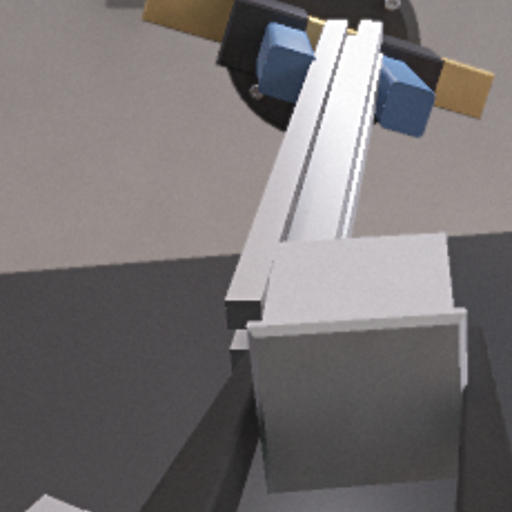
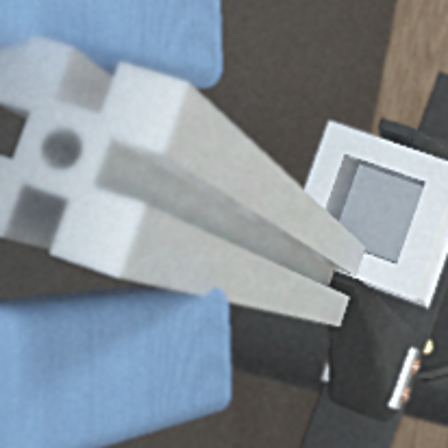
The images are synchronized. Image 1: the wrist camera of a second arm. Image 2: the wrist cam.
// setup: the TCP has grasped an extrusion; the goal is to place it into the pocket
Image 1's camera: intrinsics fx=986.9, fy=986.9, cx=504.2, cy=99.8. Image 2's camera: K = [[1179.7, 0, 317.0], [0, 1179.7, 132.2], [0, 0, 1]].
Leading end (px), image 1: (276, 339)
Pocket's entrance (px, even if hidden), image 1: (366, 307)
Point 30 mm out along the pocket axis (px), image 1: (369, 212)
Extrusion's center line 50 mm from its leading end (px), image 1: (317, 187)
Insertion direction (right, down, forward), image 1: [0.11, 0.40, -0.91]
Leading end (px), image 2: (314, 273)
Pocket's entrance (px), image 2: (370, 208)
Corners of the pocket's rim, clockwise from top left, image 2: (344, 153), (426, 181), (396, 264), (315, 234)
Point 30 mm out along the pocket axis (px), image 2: (346, 196)
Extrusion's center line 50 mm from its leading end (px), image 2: (263, 248)
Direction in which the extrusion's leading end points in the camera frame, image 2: [0.14, 0.19, 0.97]
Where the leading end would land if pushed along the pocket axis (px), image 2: (314, 273)
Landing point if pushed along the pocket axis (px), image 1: (275, 342)
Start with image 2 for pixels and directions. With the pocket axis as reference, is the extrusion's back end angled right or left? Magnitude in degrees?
Right, 1.7°
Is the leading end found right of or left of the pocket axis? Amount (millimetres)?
Left, 10.3 mm
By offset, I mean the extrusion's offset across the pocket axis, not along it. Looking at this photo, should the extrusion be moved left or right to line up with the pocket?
It should be moved right.
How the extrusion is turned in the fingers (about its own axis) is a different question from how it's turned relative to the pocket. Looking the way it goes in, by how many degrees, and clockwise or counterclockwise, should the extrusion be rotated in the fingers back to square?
It should be rotated 19.9° counterclockwise back to square.
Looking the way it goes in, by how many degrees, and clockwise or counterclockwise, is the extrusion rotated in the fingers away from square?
It's rotated 19.9° clockwise away from square.
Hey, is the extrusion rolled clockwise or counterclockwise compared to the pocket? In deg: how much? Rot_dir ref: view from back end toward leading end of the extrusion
Counterclockwise, 1.8°
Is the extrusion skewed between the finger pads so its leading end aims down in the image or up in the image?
Down
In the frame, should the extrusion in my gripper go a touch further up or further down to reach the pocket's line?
up
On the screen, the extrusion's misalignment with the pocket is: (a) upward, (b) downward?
(b) downward
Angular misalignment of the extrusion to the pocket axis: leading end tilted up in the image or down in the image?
Down
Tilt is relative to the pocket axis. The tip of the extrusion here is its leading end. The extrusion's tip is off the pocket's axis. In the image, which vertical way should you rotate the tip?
Up
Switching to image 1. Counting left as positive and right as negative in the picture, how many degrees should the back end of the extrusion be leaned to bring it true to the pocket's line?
3.7°
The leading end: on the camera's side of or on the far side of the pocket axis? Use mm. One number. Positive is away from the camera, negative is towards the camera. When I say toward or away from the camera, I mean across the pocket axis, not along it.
7.8
